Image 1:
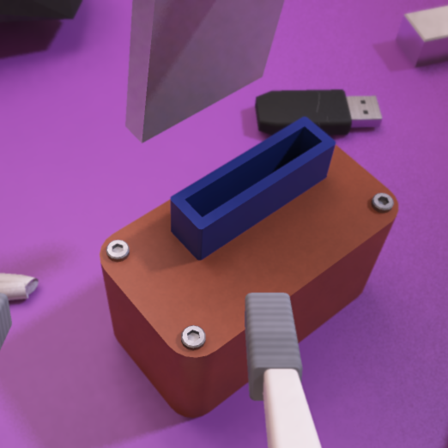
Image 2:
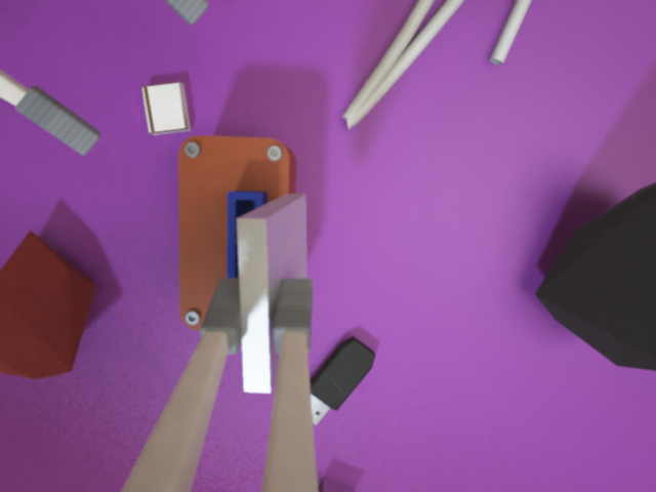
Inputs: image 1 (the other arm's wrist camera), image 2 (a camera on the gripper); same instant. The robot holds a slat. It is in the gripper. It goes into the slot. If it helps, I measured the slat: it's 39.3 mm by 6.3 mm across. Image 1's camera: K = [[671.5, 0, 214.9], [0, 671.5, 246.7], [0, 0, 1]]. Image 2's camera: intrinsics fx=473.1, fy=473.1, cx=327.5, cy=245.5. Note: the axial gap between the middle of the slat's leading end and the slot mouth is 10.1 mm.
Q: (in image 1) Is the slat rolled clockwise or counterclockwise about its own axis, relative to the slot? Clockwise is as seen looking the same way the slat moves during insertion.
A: counterclockwise
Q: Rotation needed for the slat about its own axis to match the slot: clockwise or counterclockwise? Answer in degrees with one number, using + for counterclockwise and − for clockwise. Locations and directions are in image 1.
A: -2
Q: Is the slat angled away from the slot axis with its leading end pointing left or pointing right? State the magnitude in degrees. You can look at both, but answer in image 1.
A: left, 6°
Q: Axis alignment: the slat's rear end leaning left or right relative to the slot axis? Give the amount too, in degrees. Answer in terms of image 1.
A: right, 6°
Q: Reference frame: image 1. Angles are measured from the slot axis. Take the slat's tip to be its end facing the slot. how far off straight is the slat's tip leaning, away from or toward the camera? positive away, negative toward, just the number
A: +2°
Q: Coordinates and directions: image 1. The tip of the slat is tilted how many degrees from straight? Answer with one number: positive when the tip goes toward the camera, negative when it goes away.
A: -2°
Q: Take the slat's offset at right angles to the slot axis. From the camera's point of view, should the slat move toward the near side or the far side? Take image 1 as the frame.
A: Toward the near side.
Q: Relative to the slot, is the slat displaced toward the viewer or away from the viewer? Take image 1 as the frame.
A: Away from the viewer
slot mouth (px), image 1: [256, 169]
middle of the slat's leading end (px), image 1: [197, 101]
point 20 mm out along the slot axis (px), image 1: [264, 111]
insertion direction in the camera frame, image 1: [-0.04, 0.55, 0.83]
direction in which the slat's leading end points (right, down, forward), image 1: [-0.15, 0.52, 0.84]
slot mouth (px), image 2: [244, 256]
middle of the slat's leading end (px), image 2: [297, 252]
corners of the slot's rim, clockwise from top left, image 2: [235, 199], [254, 200], [252, 310], [234, 310]
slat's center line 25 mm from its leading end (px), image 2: [282, 271]
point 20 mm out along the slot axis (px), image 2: [233, 266]
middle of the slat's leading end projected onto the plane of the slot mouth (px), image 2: [299, 248]
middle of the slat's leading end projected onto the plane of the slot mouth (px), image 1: [196, 129]
